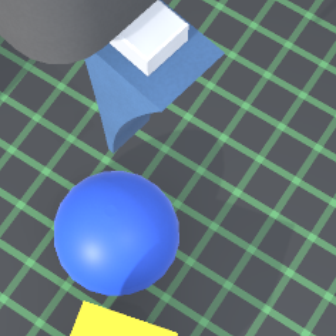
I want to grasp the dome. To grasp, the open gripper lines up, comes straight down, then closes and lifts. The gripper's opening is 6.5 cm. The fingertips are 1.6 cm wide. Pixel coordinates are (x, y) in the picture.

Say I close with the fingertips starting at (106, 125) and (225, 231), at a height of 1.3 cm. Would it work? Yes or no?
No
